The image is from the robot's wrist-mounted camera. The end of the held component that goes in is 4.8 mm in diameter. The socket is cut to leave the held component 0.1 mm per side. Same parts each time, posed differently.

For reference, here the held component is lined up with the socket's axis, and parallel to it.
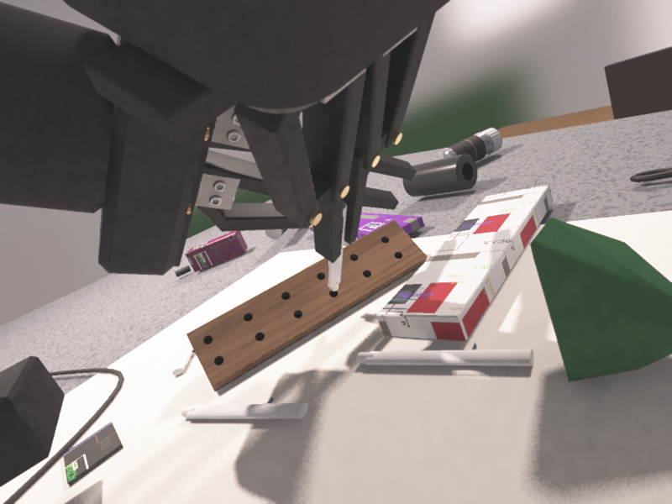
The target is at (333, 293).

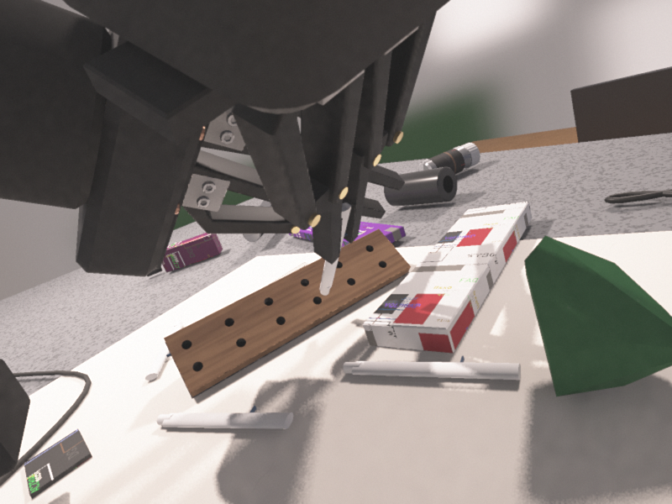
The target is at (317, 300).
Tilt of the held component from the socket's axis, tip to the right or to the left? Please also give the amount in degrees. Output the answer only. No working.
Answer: 1° left

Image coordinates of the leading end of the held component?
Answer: (324, 291)

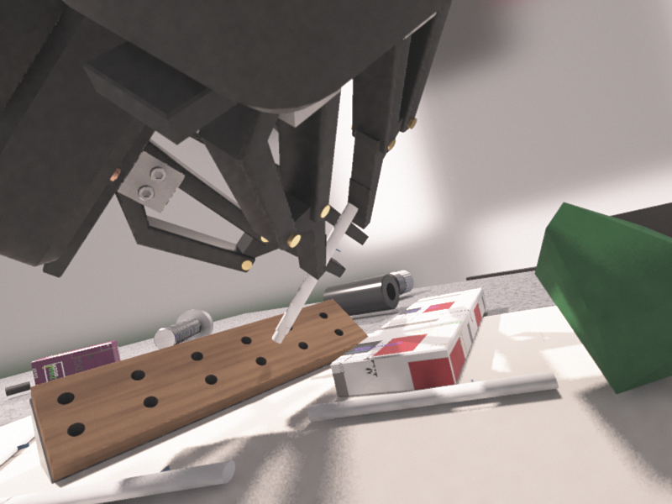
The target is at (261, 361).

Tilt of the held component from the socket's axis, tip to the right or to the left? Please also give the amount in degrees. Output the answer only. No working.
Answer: 12° left

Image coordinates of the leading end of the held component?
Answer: (276, 340)

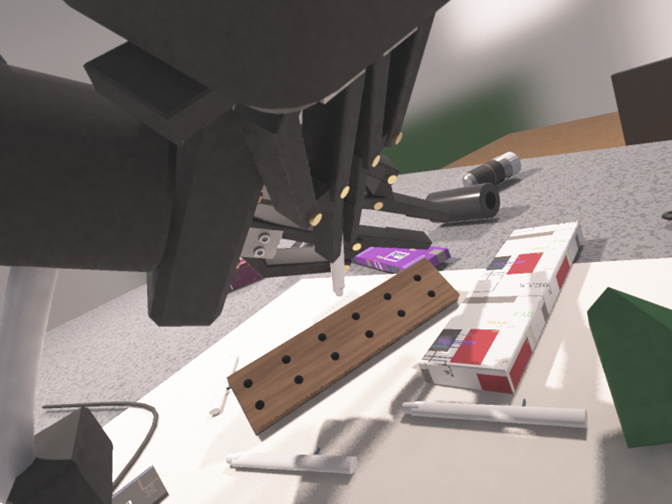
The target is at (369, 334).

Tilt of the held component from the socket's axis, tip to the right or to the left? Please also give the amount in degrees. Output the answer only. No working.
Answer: 4° right

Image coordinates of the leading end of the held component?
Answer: (339, 293)

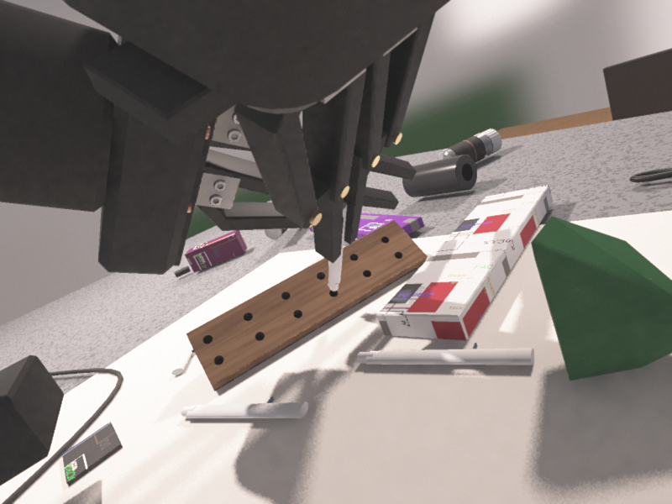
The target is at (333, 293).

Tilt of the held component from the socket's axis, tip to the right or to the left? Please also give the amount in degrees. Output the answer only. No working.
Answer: 0°

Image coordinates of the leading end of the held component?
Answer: (334, 287)

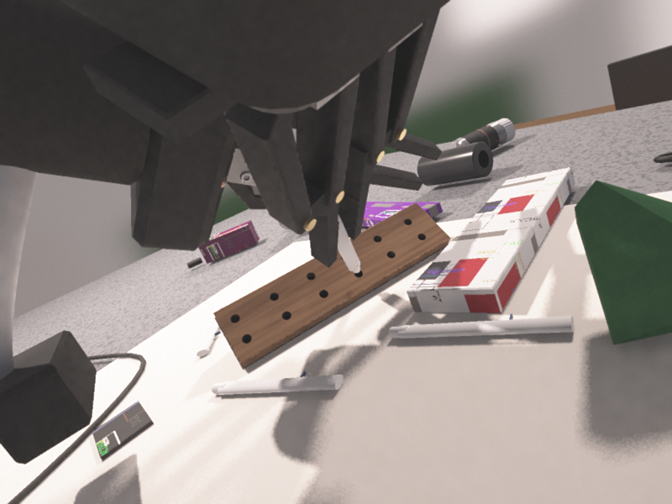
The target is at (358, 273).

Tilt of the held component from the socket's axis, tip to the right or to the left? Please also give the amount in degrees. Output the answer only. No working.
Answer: 12° right

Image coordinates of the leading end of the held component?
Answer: (356, 269)

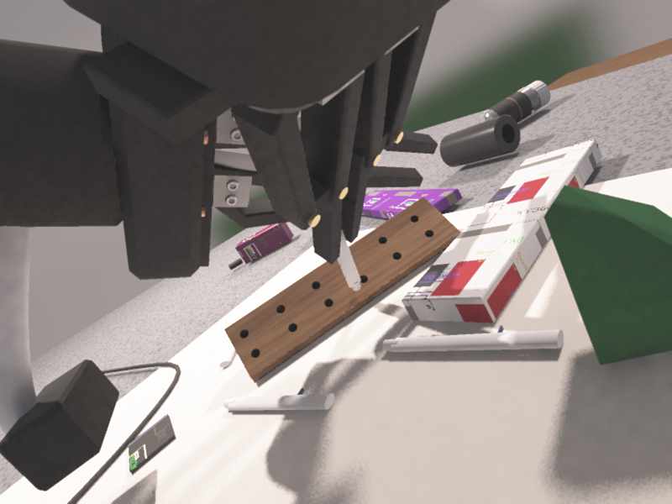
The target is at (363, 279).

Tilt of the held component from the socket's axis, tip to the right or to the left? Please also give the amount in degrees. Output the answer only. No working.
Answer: 4° right

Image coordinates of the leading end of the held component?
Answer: (356, 287)
